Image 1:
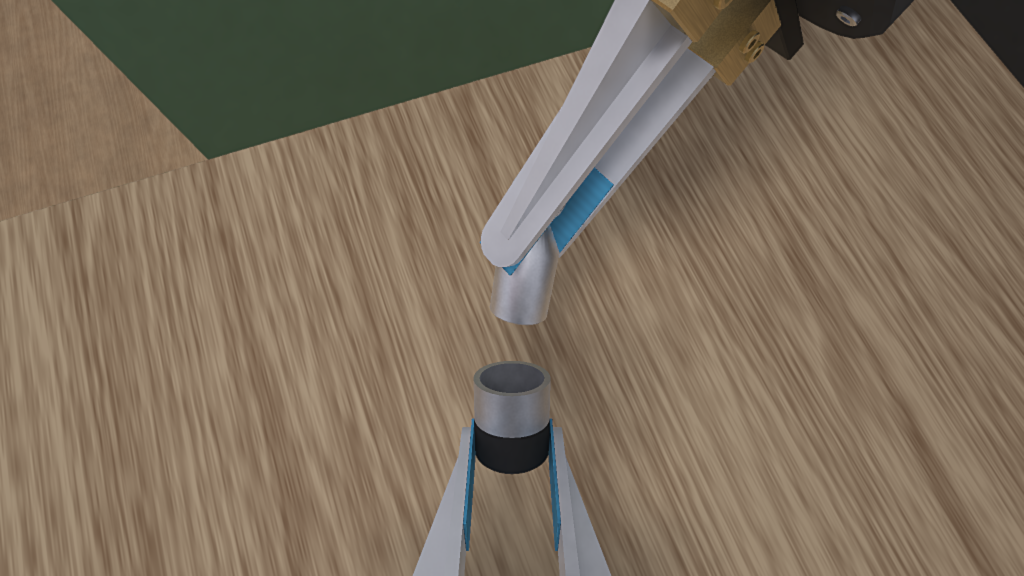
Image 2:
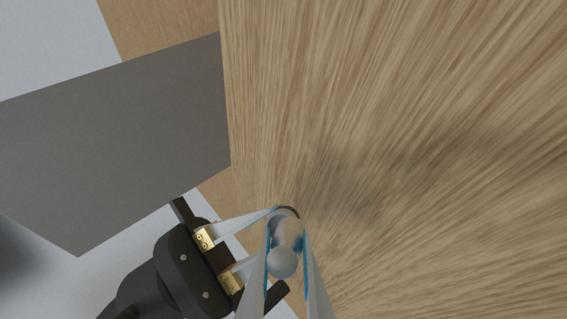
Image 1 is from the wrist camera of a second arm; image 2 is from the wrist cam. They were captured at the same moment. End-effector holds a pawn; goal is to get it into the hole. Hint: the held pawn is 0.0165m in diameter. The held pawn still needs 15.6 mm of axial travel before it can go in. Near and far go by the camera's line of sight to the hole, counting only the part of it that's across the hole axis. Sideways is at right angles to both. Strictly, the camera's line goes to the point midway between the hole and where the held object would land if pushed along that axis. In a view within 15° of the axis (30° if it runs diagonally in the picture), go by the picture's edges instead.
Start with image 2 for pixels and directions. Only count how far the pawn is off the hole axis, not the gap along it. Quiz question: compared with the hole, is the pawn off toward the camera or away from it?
Toward it

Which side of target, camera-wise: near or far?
Near.

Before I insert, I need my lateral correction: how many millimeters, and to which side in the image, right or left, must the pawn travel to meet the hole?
6.1 mm, left

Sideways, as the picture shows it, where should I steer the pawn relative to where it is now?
Further left

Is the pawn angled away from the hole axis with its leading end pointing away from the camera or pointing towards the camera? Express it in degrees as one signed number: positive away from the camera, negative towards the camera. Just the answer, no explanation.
-10

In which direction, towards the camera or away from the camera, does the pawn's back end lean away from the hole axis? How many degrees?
10 deg away
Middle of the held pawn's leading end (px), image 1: (518,312)
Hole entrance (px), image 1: (511,377)
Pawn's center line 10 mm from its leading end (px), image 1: (523,280)
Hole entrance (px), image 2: (280,228)
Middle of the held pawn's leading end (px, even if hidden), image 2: (291,229)
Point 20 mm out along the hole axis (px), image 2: (275,237)
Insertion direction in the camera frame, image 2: [0.15, -0.01, 0.99]
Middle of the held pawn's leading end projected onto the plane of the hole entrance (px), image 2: (294,222)
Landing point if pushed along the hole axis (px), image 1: (517,362)

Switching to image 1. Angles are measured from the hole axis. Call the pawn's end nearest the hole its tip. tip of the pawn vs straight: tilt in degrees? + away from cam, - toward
+6°

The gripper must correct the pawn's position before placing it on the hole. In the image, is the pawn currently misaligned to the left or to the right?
To the right

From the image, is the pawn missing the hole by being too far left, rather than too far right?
No

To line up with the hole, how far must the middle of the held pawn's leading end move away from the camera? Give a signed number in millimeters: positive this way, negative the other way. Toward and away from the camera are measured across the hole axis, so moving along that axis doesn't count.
-9.6

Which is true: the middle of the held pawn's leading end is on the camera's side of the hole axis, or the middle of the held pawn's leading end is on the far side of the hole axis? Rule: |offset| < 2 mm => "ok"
Far side
